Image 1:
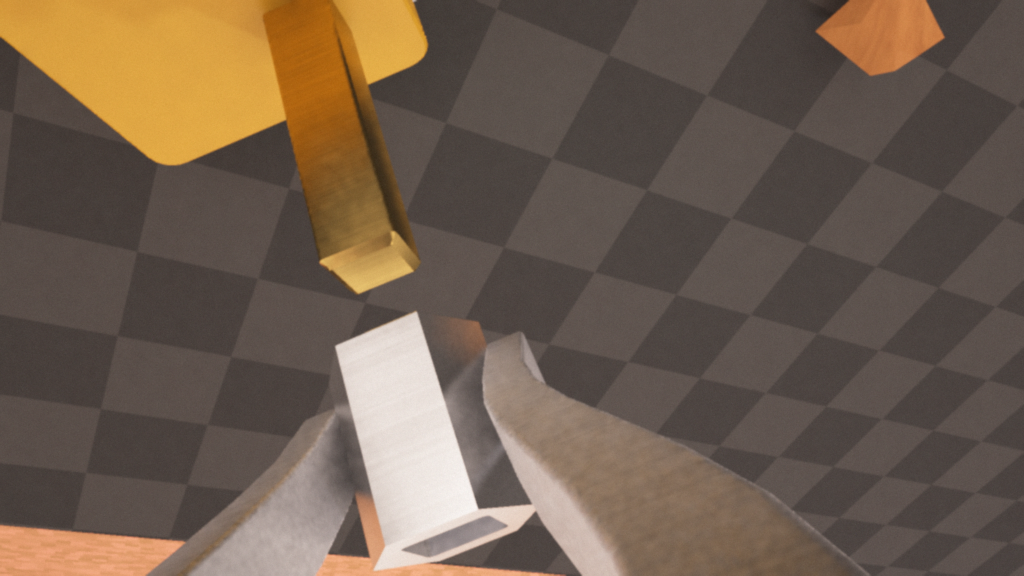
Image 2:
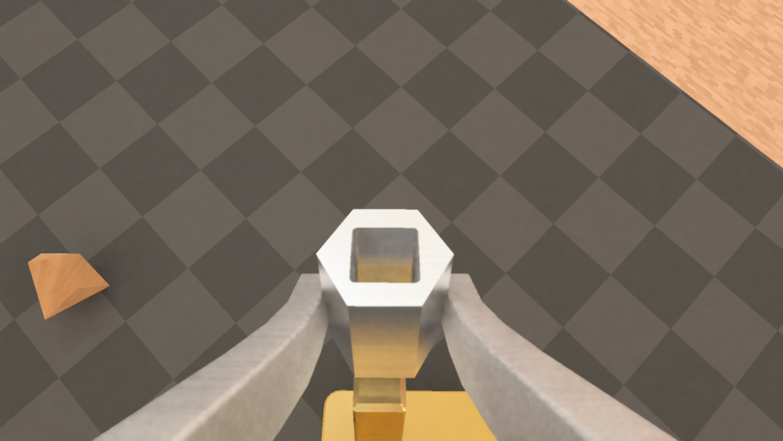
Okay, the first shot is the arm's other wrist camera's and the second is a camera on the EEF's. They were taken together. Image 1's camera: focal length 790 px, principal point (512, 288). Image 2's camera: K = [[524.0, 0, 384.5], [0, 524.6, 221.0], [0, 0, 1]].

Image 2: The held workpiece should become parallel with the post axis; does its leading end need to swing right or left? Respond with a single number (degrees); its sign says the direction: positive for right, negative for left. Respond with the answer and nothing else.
-1
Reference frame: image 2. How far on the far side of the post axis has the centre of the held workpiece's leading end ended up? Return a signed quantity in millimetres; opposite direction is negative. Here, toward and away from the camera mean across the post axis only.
7.5
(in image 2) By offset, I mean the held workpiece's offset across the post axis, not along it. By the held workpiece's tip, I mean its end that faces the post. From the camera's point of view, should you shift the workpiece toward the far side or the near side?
The near side
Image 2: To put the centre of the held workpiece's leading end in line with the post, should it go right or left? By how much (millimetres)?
0.8 mm left
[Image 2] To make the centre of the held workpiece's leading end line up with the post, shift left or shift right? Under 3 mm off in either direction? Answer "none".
none
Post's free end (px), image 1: (374, 270)
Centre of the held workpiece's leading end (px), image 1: (402, 351)
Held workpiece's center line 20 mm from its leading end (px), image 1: (437, 469)
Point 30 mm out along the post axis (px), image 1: (422, 450)
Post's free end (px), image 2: (379, 383)
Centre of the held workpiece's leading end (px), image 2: (385, 331)
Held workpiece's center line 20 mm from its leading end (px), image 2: (385, 284)
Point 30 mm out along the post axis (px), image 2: (381, 318)
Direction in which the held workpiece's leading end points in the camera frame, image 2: [0.00, 0.65, 0.76]
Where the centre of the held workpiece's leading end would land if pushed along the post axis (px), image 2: (384, 354)
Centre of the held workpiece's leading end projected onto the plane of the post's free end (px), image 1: (386, 290)
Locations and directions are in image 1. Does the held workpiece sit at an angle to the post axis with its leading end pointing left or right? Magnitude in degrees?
1 degree left
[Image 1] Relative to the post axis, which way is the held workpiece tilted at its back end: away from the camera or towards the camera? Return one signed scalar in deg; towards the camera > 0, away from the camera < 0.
1
